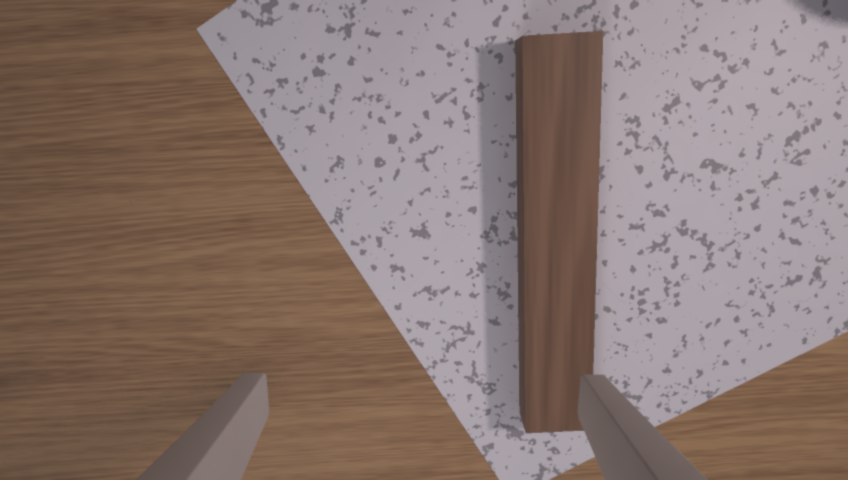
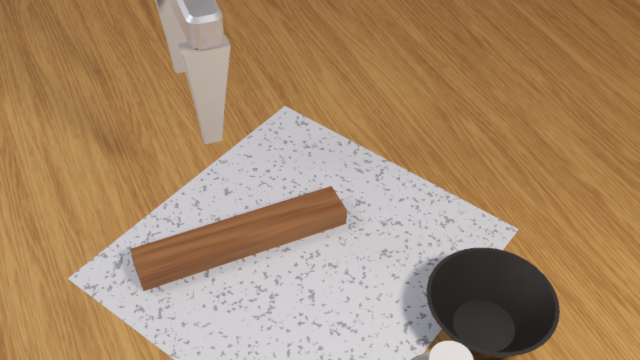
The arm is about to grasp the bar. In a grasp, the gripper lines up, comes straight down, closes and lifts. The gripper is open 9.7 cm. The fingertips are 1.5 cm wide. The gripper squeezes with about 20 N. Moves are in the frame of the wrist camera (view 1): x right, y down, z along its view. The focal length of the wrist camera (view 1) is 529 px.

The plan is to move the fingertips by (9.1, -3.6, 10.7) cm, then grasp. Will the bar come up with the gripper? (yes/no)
yes

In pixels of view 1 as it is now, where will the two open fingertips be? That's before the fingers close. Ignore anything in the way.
(506, 262) and (694, 263)

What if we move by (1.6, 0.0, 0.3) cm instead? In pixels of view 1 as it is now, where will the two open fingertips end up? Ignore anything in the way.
(319, 390) and (625, 391)

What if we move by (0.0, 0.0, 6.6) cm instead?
(312, 349) and (534, 350)

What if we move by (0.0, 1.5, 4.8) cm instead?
(304, 394) and (545, 395)

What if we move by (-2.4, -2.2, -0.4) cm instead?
(184, 324) and (504, 326)
